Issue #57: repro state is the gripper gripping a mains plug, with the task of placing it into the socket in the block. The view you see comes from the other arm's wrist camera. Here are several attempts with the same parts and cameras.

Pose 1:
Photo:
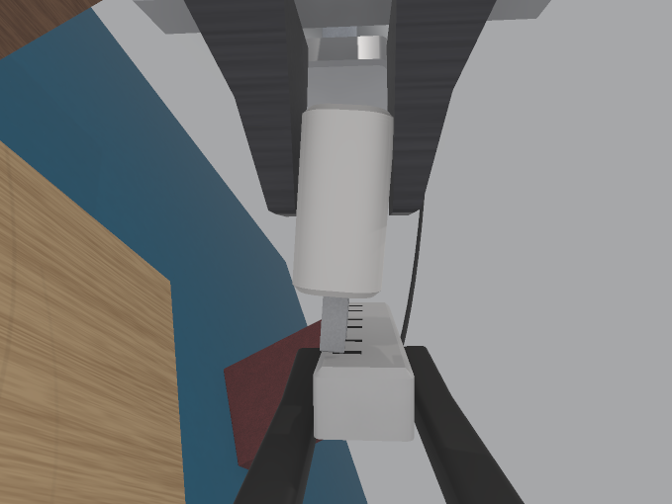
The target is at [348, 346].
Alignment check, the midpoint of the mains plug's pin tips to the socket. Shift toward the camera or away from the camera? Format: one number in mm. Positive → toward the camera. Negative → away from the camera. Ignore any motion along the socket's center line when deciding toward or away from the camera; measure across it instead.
-3
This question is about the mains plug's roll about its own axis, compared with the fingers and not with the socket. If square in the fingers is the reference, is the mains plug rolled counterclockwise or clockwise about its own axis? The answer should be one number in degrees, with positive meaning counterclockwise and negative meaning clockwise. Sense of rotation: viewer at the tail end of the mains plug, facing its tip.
0
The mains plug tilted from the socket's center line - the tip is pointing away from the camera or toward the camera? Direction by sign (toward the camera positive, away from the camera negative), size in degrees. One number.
-2
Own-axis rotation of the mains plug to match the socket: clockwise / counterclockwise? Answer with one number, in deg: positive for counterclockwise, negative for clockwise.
0
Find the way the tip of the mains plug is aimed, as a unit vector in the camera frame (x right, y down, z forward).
[-0.07, 0.99, 0.11]

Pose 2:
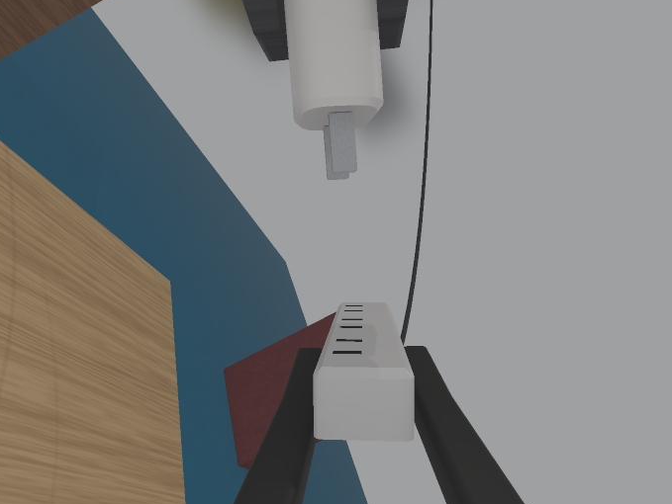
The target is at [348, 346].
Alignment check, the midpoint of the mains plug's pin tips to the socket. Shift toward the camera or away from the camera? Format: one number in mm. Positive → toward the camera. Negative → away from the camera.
0
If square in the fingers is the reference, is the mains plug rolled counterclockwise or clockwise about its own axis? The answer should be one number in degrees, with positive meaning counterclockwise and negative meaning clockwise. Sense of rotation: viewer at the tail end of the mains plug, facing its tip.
12
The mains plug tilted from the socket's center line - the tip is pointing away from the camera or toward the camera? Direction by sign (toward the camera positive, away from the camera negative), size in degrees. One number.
-1
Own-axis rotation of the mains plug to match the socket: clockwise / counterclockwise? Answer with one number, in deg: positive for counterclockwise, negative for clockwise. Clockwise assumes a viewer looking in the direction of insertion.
-12
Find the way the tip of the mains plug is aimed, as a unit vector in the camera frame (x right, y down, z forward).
[0.08, 0.99, 0.08]

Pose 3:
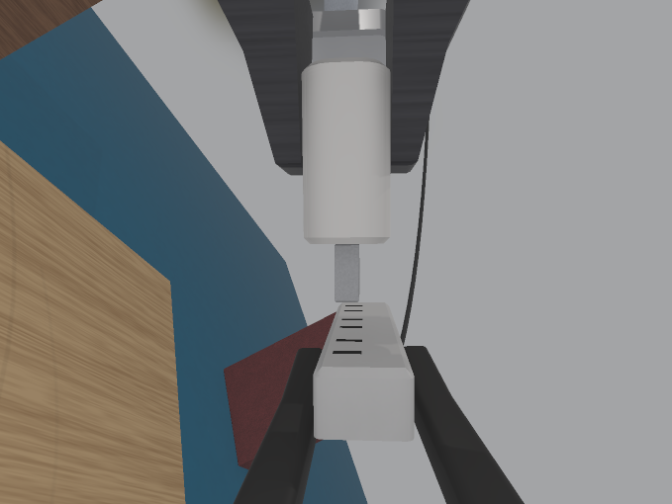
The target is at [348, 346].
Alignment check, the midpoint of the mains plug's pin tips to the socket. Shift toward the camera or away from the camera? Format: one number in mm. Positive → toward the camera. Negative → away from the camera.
0
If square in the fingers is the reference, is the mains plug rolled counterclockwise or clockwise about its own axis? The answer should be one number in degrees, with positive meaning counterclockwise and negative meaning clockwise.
0
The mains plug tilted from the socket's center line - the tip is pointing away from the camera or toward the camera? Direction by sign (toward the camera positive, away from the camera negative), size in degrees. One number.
0
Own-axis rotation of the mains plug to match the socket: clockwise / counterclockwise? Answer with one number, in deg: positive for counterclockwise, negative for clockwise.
0
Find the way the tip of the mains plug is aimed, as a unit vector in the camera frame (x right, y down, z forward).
[0.01, 1.00, 0.07]

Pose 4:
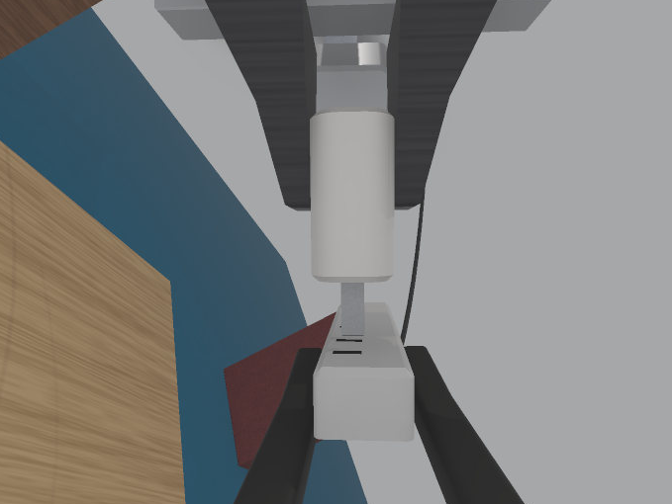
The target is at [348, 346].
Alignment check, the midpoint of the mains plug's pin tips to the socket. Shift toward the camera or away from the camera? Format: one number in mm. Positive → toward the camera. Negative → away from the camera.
5
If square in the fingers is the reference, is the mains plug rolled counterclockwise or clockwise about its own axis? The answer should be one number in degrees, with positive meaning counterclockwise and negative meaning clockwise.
0
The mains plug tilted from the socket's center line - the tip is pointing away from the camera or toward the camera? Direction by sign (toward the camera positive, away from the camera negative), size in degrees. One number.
0
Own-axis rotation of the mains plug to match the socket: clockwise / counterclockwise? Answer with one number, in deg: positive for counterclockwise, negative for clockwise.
-2
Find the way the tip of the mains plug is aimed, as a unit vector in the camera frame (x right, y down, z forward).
[0.01, 1.00, 0.07]

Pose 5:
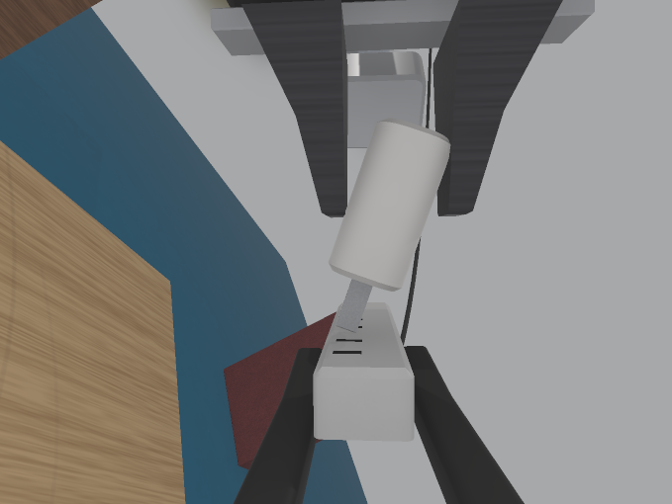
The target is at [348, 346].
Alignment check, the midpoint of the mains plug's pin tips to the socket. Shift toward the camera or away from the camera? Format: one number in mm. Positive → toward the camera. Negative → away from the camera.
12
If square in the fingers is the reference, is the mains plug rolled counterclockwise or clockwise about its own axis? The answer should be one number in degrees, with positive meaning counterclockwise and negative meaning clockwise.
0
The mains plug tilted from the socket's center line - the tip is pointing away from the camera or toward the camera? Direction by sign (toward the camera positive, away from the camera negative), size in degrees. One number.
-1
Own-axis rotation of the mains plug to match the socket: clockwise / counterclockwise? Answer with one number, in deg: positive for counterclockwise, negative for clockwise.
0
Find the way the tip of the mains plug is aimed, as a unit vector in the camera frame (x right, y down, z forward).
[-0.32, 0.94, 0.09]

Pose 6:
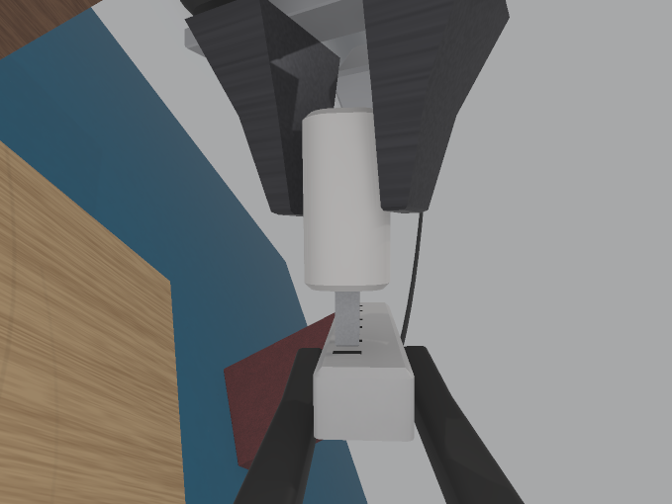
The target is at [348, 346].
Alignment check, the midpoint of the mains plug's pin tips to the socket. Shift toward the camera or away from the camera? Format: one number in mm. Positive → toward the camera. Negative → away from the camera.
0
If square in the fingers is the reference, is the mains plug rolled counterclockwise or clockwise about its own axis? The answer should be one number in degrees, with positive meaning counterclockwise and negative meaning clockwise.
25
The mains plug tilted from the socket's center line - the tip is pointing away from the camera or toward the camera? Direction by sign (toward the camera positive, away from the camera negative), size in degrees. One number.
0
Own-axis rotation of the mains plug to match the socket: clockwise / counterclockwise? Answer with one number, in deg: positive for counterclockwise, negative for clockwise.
0
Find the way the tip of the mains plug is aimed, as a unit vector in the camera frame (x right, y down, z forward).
[0.01, 1.00, 0.07]

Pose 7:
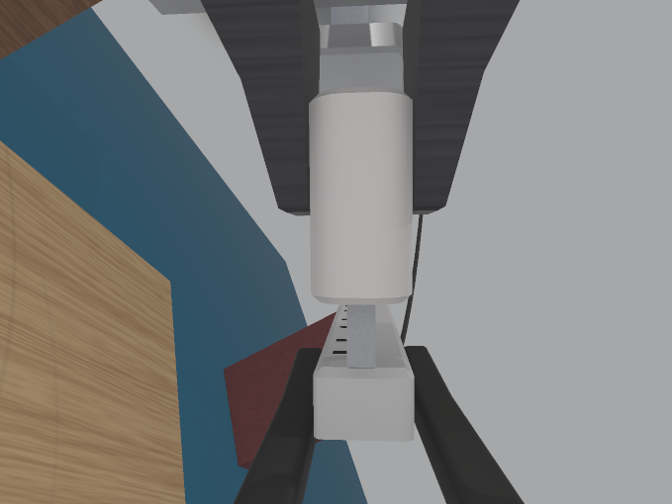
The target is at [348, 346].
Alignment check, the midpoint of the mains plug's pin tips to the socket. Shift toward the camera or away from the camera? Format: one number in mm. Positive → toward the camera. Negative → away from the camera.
-16
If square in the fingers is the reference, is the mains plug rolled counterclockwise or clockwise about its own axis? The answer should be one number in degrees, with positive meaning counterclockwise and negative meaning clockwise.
0
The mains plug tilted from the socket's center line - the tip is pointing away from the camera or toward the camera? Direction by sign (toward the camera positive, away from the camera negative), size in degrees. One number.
0
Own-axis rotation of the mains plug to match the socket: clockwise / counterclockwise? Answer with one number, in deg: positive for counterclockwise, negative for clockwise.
0
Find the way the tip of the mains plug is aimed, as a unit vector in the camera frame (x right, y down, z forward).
[0.01, 1.00, 0.07]
